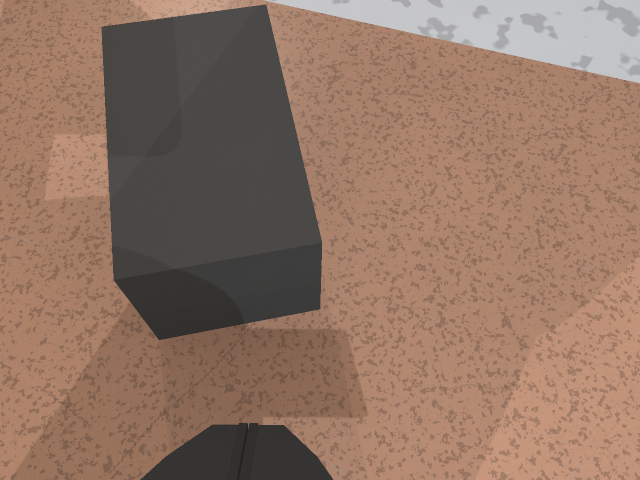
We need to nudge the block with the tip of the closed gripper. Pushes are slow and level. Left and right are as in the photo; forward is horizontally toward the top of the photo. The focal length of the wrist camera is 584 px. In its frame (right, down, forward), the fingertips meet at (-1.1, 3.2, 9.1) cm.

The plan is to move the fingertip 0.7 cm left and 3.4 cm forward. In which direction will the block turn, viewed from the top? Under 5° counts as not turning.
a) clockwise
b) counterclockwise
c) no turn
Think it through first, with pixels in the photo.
The push goes from (249, 448) to (221, 252).
In the photo, it goes mostly up.
The center of mass is at (213, 171). Projected to the push's height, it's at (205, 142).
The push's line passes through the center of mass.
Pushing up, through the center of mass, slides it with almost no turn.
Answer: c

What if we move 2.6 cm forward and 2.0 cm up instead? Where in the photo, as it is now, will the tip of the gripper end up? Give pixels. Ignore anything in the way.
(246, 241)

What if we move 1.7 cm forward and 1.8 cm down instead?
(265, 368)
